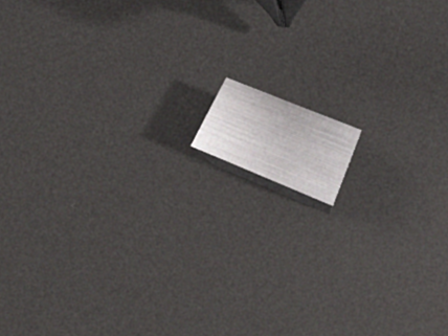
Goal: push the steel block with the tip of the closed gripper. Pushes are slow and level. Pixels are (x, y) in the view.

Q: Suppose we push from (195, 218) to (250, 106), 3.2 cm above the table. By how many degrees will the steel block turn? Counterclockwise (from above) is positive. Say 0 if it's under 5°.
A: -45
